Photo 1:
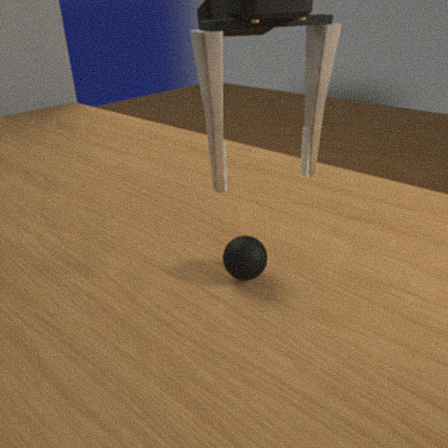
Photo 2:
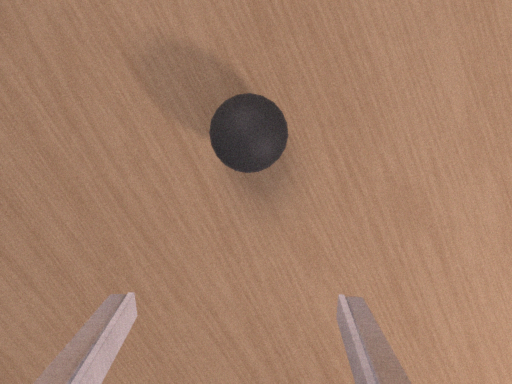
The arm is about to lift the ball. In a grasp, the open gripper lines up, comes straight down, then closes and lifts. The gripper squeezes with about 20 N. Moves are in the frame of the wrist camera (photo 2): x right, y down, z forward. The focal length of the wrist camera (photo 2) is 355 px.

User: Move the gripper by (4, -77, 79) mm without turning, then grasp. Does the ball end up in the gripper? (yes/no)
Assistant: yes

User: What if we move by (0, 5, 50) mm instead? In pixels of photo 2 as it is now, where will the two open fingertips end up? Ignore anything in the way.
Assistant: (170, 282) and (313, 283)

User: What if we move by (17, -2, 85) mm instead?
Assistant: (214, 255) and (333, 256)

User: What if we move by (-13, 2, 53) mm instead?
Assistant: (146, 273) and (286, 275)

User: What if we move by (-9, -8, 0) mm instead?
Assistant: (109, 281) and (309, 283)
